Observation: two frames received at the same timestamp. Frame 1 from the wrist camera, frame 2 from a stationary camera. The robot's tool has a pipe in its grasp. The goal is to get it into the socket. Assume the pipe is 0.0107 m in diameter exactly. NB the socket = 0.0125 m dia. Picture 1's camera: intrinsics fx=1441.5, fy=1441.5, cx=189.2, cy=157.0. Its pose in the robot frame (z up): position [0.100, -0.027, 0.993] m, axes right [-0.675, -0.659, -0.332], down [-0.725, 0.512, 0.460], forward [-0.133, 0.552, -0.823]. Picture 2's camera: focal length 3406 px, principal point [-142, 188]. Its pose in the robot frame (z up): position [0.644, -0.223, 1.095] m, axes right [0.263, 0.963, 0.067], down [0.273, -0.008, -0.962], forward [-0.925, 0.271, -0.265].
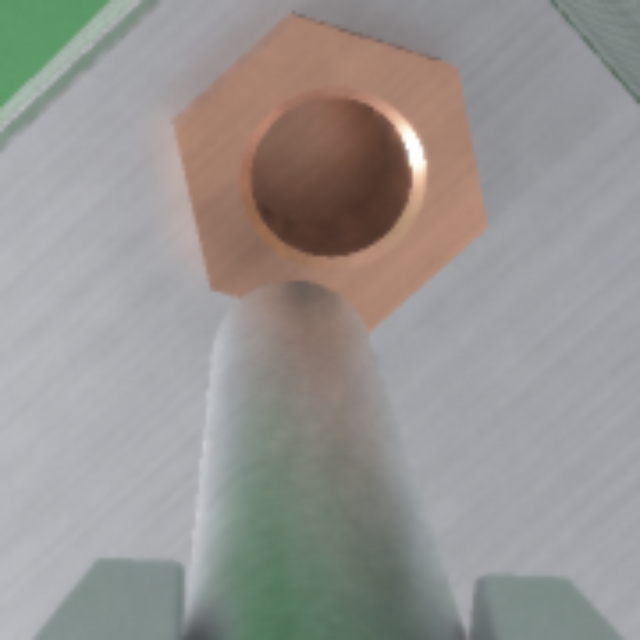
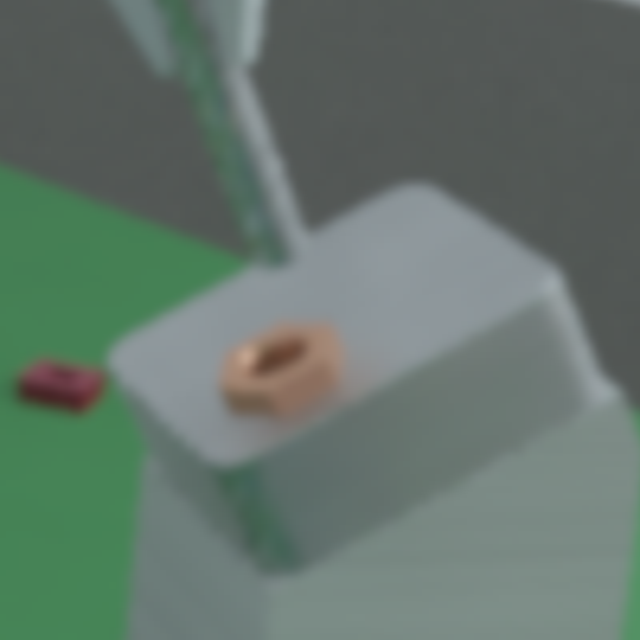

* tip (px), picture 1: [292, 358]
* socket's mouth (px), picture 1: [333, 179]
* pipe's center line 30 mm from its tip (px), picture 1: [311, 535]
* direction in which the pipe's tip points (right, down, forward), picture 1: [0.04, -0.13, 0.99]
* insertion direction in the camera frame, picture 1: [-0.03, -0.15, 0.99]
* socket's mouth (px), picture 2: [275, 355]
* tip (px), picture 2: [280, 254]
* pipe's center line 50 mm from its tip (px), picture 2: [196, 28]
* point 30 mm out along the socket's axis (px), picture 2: [216, 223]
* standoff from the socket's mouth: 16 mm
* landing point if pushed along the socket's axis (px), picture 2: [311, 324]
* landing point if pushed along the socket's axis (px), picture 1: [271, 298]
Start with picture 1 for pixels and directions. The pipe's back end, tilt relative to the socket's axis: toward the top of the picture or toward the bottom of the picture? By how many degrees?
up, 1 deg
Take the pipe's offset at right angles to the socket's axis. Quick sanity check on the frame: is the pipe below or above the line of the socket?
Below
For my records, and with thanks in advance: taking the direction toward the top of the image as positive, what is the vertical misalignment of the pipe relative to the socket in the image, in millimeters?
-9 mm
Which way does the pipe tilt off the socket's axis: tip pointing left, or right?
right
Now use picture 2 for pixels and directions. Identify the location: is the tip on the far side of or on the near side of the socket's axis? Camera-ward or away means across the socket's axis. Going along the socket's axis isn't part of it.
far side
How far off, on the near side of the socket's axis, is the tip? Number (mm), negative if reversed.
-6
